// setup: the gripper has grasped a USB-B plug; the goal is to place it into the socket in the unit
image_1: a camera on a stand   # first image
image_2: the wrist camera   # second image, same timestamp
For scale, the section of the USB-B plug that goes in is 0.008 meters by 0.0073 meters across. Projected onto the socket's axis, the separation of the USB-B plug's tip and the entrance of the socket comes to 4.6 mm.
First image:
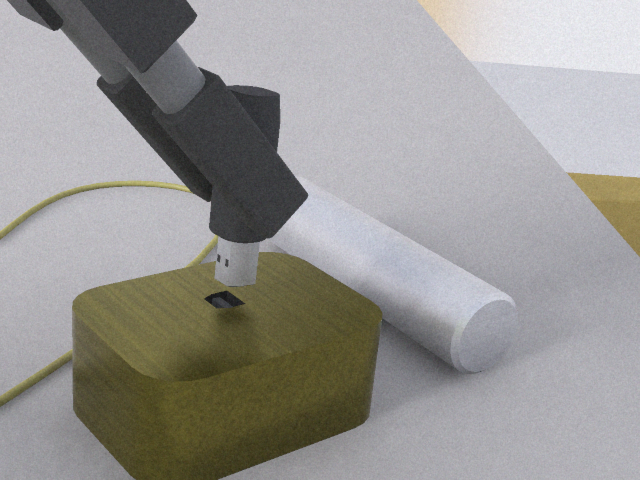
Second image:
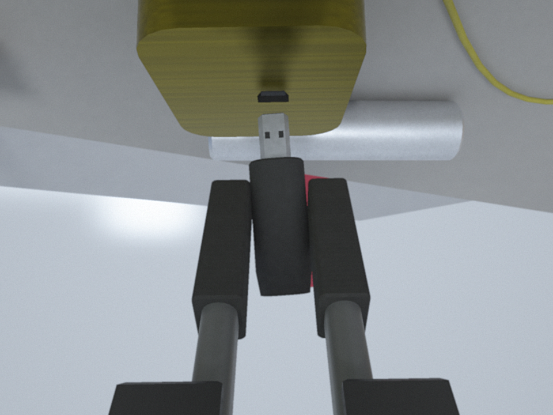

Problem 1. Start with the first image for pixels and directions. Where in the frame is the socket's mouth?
[223, 300]

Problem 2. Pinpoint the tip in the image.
[233, 281]

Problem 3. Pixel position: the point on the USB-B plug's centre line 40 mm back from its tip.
[249, 118]

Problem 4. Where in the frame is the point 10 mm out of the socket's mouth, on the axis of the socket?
[225, 262]

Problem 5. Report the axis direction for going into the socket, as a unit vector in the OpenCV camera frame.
[-0.09, 0.92, 0.39]

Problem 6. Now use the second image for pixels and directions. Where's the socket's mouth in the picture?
[273, 96]

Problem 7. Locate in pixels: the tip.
[272, 117]

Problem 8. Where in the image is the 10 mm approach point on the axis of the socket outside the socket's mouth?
[273, 133]

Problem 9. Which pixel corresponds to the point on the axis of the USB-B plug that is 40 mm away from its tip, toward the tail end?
[283, 268]

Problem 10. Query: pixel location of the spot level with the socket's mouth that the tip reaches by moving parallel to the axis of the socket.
[272, 100]

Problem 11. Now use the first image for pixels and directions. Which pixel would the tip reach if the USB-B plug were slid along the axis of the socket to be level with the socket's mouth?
[232, 298]

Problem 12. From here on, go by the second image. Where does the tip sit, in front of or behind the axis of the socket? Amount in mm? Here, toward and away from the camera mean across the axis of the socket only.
behind, 3 mm

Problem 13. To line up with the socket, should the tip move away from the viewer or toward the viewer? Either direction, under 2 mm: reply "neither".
toward

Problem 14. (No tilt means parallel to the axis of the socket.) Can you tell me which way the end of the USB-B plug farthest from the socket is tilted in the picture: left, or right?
Right

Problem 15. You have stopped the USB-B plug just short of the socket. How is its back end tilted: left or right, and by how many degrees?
Right, 3°

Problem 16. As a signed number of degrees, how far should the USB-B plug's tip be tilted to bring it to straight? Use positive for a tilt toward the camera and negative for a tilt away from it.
-5°

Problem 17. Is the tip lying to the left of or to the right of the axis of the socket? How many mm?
0 mm
